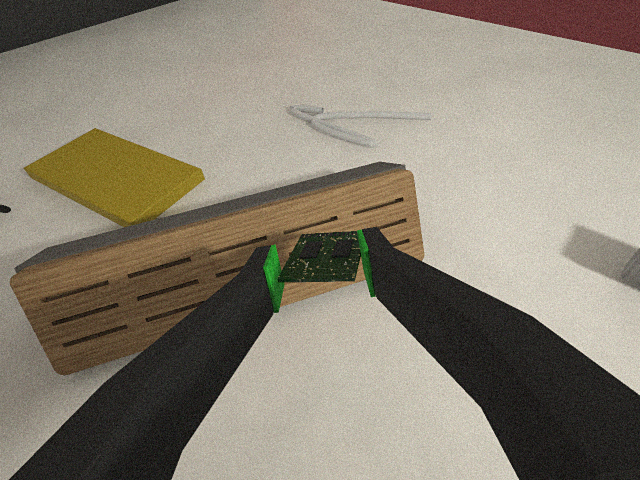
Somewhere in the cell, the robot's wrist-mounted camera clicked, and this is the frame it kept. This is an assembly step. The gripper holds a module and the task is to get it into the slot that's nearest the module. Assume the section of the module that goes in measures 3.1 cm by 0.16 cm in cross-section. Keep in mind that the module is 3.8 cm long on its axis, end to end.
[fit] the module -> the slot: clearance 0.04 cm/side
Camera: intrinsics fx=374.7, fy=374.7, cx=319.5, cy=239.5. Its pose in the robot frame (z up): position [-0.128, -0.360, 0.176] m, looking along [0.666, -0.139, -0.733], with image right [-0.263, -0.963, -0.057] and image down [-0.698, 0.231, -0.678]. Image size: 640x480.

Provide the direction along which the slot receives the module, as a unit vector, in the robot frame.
[0.86, 0.06, -0.50]

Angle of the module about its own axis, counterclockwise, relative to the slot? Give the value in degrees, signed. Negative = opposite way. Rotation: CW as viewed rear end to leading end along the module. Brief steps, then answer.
Across its leading end, its midline runs from (302, 235) to (366, 231)
Matched to the slot, that would run from (302, 236) to (366, 230)
So it's rolled about 2° clockwise
Answer: -2

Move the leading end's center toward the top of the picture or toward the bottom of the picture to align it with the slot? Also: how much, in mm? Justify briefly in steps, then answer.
Leading end at (333, 233), slot at (310, 225)
Gap along the axis ≈ 35.6 mm
Pushed straight in, it lands at (315, 218)
Its miss has a component of 6.2 px toward the top of the picture
Scale that way ≈ 1.76 px/mm
Offset = 6.2 / 1.76 = 3.5 mm
Answer: 3.5 mm down

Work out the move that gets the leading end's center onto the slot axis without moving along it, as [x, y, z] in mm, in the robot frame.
[-1.6, 3.2, -2.5]

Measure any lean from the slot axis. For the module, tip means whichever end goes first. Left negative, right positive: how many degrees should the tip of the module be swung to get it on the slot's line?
-27°

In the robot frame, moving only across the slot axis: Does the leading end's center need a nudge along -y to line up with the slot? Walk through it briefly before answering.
Move right ≈ -2.6 mm, along [-0.05, -0.98, -0.19]
Move toward the bottom of the picture ≈ 3.5 mm, along [-0.50, 0.19, -0.84]
y: -2.6 × -0.98 + 3.5 × 0.19 = 3.2 mm
Answer: no

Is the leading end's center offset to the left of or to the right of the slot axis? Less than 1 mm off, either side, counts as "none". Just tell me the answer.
right

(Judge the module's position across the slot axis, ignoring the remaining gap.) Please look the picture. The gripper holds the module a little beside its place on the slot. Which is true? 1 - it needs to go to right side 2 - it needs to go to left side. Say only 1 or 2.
2

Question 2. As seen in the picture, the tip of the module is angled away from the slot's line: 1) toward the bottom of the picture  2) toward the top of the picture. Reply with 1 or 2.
2

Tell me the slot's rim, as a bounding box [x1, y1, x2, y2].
[282, 215, 337, 234]

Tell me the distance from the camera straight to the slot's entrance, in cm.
20.9 cm

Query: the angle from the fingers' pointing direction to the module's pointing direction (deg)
17

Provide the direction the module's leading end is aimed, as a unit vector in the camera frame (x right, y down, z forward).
[0.22, -0.49, 0.84]

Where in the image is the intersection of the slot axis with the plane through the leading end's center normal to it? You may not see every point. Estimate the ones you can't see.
(328, 241)

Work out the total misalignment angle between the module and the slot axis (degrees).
31
